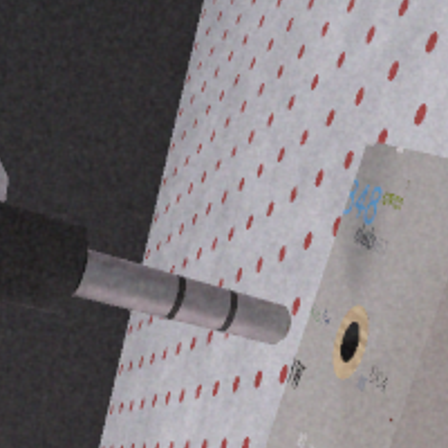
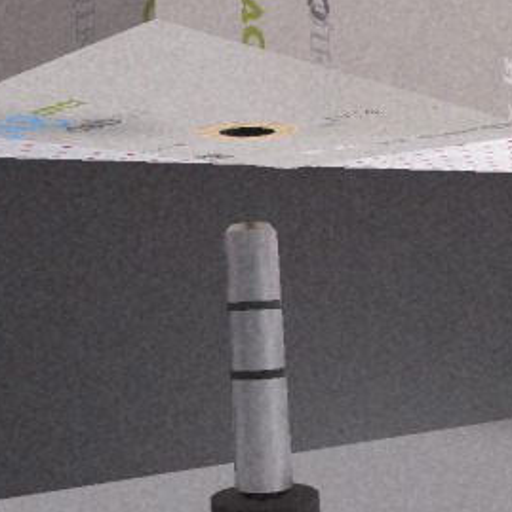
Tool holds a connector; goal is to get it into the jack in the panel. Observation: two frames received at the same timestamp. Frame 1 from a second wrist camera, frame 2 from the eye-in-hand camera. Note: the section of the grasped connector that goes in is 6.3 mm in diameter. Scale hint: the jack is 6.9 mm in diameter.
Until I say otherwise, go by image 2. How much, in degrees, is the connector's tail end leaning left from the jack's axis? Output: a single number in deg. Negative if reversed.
-2

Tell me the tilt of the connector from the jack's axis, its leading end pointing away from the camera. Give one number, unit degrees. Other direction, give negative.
5

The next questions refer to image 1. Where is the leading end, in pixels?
(284, 326)

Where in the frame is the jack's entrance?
(350, 341)

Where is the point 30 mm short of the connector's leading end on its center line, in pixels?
(70, 269)

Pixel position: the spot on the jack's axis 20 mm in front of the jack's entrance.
(226, 313)

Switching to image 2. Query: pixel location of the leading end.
(249, 224)

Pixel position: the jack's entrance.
(247, 131)

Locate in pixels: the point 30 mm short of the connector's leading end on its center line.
(264, 495)

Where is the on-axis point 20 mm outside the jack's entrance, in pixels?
(251, 299)

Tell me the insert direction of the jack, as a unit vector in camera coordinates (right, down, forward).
[-0.03, -0.99, 0.11]

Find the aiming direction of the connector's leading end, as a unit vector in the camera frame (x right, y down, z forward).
[-0.06, -0.98, 0.20]

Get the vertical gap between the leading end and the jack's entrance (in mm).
11.2 mm

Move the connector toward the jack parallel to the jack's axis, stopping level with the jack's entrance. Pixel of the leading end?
(247, 131)

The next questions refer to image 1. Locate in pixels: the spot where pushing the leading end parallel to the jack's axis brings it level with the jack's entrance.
(350, 342)

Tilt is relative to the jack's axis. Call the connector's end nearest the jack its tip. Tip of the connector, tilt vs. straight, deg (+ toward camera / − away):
-5°

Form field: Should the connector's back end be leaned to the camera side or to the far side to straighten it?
The back end should be leaned 5° to the far side.

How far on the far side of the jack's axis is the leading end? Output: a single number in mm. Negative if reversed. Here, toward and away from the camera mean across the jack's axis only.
0.0
